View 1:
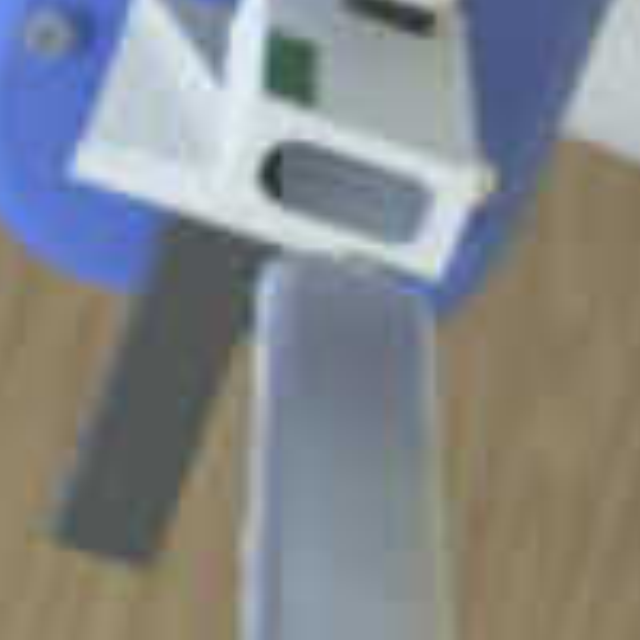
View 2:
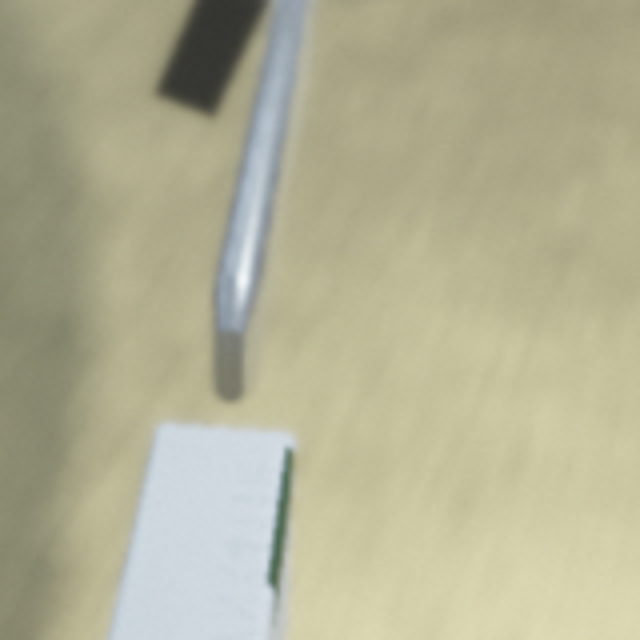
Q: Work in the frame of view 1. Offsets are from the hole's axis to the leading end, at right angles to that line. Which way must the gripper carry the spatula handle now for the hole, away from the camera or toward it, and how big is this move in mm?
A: Away from the camera, 2 mm.
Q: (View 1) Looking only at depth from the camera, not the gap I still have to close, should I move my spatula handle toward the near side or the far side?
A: Toward the far side.
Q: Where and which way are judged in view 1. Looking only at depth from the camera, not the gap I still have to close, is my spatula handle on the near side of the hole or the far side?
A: It's on the near side.
